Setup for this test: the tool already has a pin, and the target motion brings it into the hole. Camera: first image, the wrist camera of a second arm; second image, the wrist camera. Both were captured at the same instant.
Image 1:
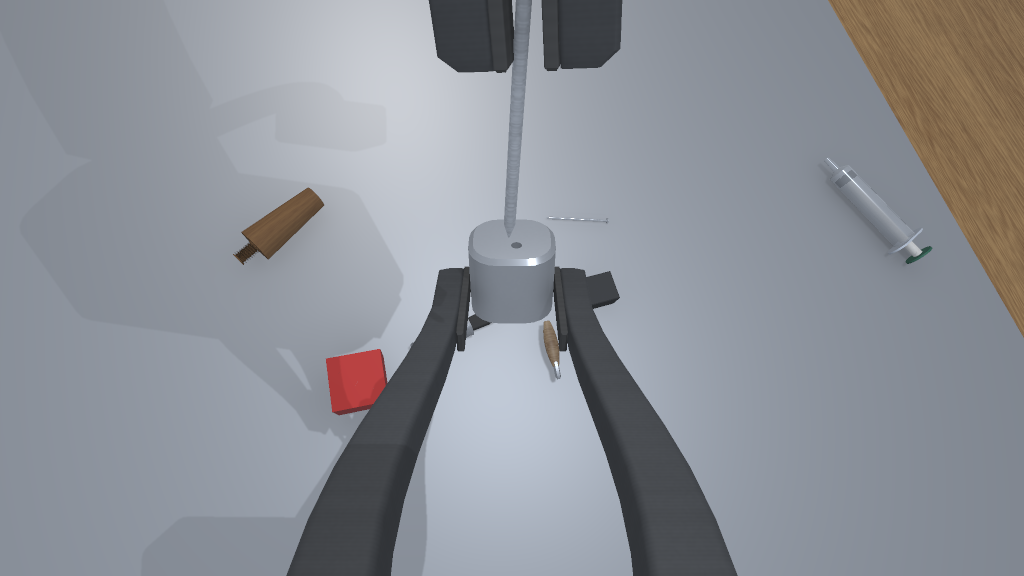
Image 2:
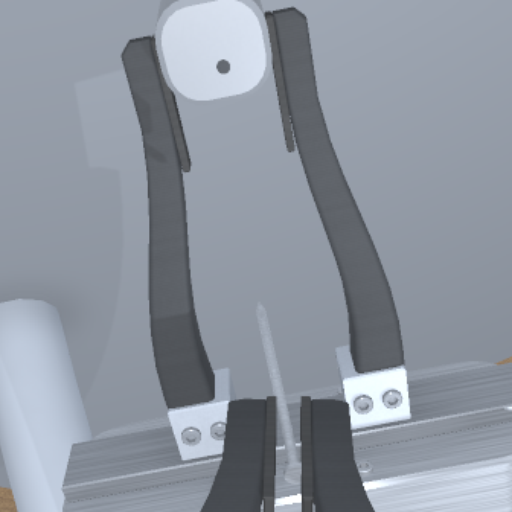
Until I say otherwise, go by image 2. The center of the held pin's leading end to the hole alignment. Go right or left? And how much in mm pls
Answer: 2.3 mm left
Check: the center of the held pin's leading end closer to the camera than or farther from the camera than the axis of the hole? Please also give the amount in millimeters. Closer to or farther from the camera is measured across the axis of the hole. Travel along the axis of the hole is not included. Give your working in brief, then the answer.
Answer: Image 2: leading end at (258, 302), hole at (223, 66)
Image 1: leading end at (508, 237), hole at (516, 245)
Let g be the gap along the axis, d the offset away from image 2's camera, and s the offset to the right in image 2
s ≈ 2.3 mm
In image 2 it looks 44.5 mm out along the axis: 0.26 g + 0.96 d - 0.02 s = 44.5
In image 1 it looks 1.4 mm out along the axis: 0.81 g - 0.58 d - 0.05 s = 1.4
Solving: g = 29.4 mm, d = 38.4 mm
=> 38.4 mm farther
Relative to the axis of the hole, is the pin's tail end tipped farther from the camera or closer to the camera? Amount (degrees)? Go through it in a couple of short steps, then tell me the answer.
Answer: Leading end at (258, 302)
30 mm back along its center line: (280, 400)
If it were straight, that would be at (268, 387)
The difference has a component of 14.3 px farther from the camera
At about 4.46 px/mm, that's 14.3 / 4.46 = 3.2 mm
Its tail end leans asin(3.2 / 30) = 6° that way, so its leading end points closer to the camera
=> 6° farther
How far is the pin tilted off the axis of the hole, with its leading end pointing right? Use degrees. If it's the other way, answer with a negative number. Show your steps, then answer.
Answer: Leading end at (258, 302)
30 mm back along its center line: (280, 400)
If it were straight, that would be at (268, 387)
The difference has a component of 10.7 px right
At about 5.56 px/mm, that's 10.7 / 5.56 = 1.9 mm
Its tail end leans asin(1.9 / 30) = 4° that way, so its leading end points left
=> -4
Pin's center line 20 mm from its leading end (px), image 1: (515, 129)
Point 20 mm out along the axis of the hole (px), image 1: (517, 174)
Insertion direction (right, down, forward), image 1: [0.00, 0.77, 0.64]
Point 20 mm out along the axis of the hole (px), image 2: (226, 98)
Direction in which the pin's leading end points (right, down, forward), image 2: [-0.16, -0.71, 0.69]
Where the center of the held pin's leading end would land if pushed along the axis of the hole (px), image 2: (251, 238)
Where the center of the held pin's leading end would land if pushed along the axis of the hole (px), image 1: (509, 356)
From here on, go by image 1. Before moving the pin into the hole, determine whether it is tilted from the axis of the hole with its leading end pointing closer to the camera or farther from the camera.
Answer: Farther
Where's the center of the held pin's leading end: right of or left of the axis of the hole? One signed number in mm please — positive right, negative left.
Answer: -1.6
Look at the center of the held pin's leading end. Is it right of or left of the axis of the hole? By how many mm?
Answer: 1.6 mm left
